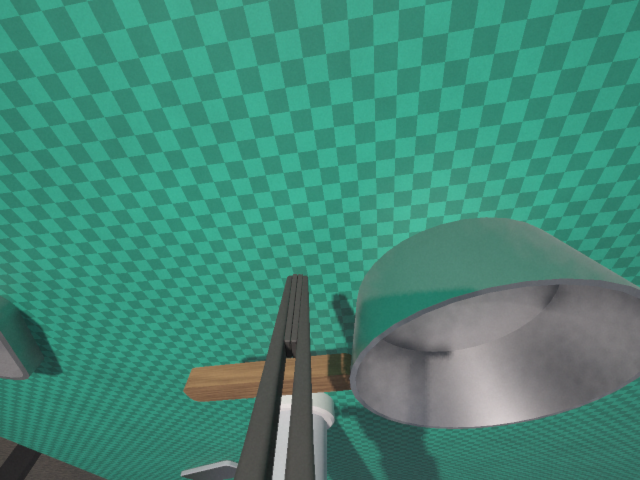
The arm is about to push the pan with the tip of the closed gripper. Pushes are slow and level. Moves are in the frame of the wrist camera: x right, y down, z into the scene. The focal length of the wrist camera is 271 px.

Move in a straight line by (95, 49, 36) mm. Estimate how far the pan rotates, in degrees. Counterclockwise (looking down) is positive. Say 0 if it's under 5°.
0

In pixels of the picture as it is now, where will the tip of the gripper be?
(462, 355)

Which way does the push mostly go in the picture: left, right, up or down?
right

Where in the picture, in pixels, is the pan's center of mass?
(455, 322)

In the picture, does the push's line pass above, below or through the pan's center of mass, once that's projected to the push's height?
Through it
